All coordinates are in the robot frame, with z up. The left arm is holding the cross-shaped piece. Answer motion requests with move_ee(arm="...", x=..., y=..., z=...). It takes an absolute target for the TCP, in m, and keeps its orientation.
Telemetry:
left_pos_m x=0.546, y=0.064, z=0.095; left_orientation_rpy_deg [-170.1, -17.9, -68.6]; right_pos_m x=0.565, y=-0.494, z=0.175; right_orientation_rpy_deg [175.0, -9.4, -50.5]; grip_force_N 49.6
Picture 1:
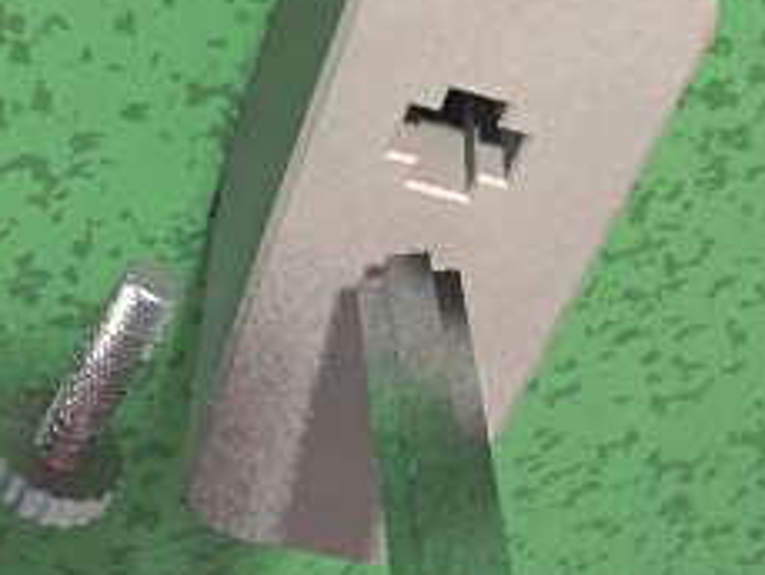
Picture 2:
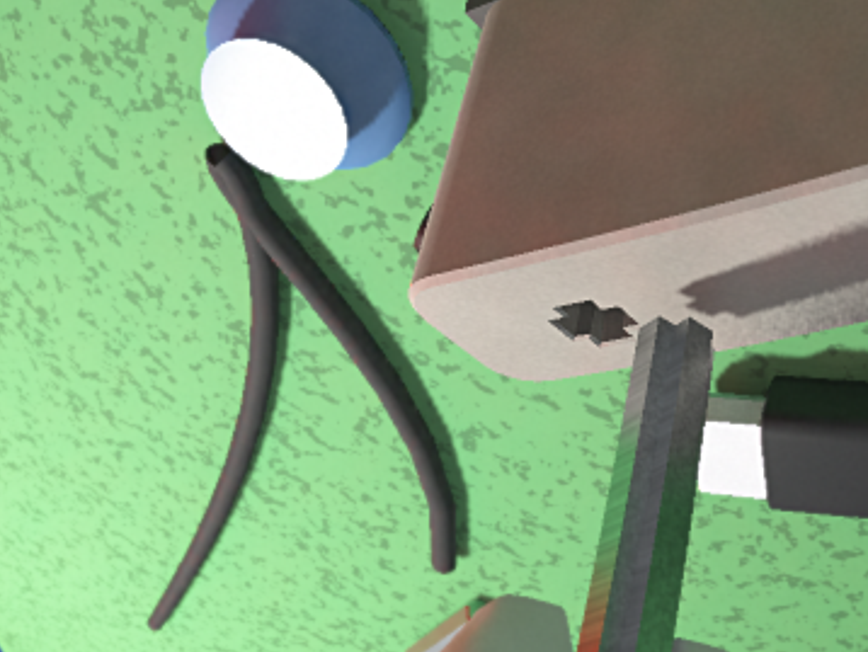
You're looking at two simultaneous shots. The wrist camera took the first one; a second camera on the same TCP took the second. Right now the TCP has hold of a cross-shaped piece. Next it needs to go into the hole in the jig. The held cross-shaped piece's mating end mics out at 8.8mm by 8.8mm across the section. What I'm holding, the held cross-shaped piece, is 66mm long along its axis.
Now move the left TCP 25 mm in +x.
move_ee(arm="left", x=0.571, y=0.064, z=0.095)
